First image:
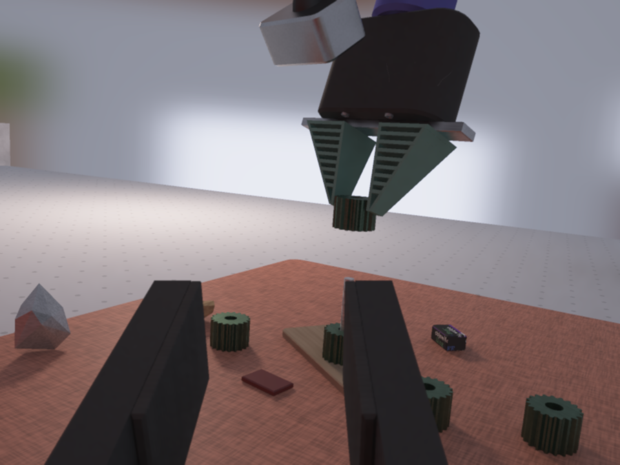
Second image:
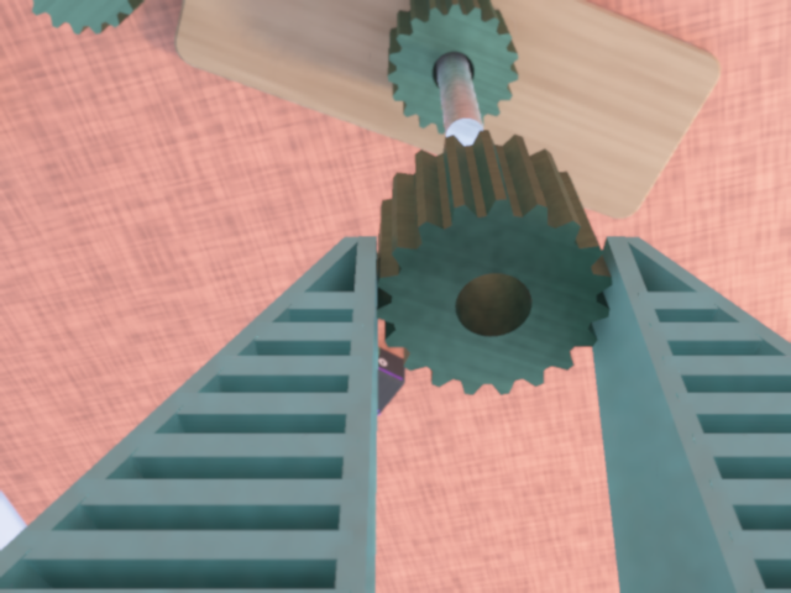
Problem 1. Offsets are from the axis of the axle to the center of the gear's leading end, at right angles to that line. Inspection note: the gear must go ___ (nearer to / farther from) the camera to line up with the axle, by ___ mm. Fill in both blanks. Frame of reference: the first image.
Farther from, 1.0 mm
